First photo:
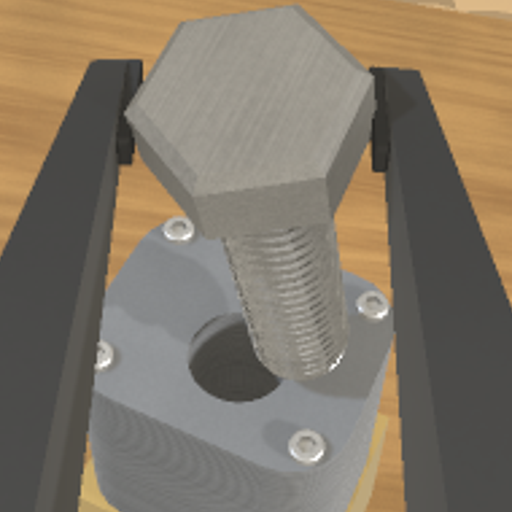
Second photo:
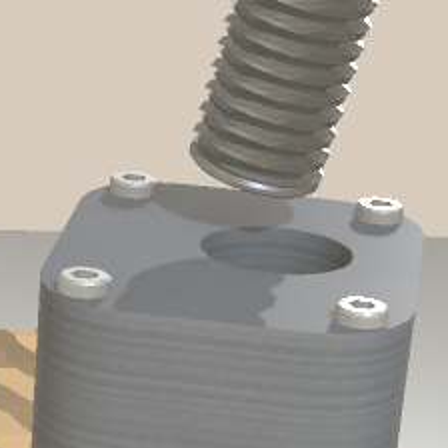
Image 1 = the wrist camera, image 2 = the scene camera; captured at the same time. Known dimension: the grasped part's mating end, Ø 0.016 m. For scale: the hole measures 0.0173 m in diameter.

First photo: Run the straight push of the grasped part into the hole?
No. Swing the grasped part's back end 8° to the right and 9° further from the camera, pivoting on its tip. Shift the grasped part 10.0 mm to the left. Then push it straight in.
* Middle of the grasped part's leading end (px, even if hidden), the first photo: (301, 337)
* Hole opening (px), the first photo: (239, 356)
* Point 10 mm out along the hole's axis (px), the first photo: (239, 322)
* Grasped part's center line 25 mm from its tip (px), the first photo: (285, 266)
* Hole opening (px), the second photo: (276, 250)
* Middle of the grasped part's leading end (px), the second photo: (253, 169)
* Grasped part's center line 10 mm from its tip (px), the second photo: (278, 87)
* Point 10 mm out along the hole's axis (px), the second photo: (285, 161)
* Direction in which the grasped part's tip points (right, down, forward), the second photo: [-0.25, 0.79, 0.56]
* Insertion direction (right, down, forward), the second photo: [-0.07, 0.87, 0.49]
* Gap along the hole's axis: 6.2 mm
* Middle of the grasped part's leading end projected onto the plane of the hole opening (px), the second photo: (248, 222)
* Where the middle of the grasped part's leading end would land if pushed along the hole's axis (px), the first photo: (299, 357)
